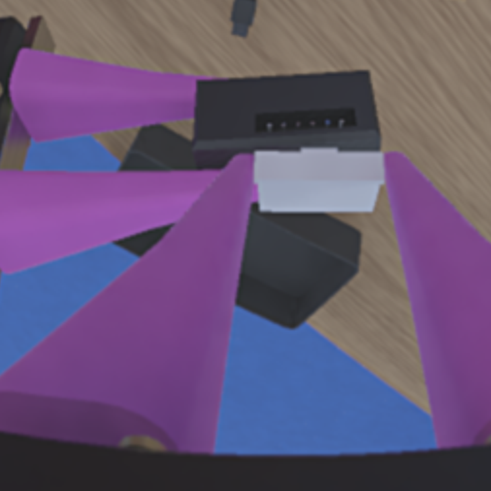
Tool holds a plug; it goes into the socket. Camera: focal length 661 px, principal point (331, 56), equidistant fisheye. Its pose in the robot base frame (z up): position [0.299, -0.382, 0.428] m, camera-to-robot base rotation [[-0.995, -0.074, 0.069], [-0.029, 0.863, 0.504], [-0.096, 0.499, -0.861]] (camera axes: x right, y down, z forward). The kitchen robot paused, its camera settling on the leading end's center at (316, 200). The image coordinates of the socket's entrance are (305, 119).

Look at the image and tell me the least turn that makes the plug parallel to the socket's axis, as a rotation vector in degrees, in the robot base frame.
[8, 1, 4]

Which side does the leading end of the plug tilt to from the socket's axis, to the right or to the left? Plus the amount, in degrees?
2.8 degrees left

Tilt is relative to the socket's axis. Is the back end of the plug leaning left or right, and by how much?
Right, 2.8°

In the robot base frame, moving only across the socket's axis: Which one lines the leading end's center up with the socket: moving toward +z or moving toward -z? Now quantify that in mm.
27 mm -z

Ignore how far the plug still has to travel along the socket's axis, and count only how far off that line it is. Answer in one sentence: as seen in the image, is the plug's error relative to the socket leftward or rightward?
Its error is rightward.

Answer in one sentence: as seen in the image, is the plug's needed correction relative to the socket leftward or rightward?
Its needed correction is leftward.

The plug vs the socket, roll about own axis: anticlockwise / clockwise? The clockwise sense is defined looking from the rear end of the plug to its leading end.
Clockwise

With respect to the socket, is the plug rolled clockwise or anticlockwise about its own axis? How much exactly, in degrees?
3.6 degrees clockwise

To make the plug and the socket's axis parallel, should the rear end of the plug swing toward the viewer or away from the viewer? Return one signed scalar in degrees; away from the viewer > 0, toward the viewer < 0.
8.2

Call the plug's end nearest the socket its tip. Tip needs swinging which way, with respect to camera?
Toward the camera.

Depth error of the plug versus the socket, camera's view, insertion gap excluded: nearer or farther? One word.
nearer

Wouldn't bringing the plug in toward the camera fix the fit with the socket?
No

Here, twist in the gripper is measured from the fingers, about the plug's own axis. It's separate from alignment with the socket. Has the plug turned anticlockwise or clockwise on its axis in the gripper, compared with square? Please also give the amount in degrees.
0.2 degrees clockwise

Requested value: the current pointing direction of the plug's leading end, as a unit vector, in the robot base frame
[0.07, 0.92, -0.38]

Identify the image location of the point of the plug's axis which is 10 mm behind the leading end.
(317, 182)

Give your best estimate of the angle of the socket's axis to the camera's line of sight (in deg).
39.6

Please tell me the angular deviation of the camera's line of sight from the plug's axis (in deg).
24.6

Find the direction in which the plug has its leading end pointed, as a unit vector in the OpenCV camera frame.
[-0.06, 0.60, 0.80]

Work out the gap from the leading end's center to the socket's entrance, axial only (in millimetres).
3

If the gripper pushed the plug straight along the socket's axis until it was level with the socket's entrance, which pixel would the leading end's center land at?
(316, 205)
